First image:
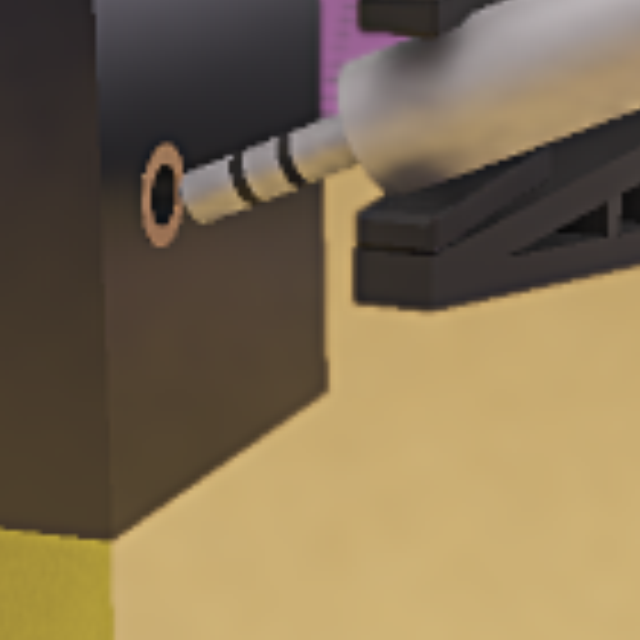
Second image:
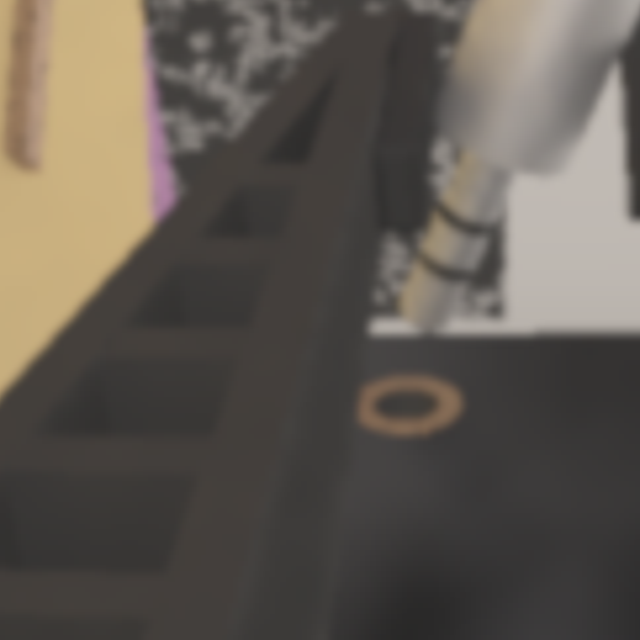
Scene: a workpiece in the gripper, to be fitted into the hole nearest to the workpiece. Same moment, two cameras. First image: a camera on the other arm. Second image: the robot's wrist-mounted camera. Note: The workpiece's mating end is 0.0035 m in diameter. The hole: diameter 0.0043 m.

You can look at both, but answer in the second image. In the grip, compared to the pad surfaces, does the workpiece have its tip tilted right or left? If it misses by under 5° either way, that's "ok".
left
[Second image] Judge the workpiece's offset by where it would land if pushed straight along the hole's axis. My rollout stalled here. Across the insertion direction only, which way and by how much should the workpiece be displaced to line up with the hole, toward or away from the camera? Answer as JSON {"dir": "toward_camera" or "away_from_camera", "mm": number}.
{"dir": "toward_camera", "mm": 4.1}
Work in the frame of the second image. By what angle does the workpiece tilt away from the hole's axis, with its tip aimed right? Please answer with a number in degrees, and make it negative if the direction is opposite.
-23
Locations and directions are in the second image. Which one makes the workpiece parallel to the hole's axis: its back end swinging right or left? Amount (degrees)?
left, 23°
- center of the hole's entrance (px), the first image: (163, 195)
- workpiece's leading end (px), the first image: (189, 200)
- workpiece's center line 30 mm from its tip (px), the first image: (605, 40)
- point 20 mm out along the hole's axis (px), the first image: (451, 214)
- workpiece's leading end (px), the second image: (421, 321)
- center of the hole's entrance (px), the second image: (406, 405)
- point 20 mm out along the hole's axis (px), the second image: (390, 113)
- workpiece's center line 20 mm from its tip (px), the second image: (537, 52)
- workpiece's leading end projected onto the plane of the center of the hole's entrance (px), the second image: (423, 372)
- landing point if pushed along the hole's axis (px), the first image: (136, 197)
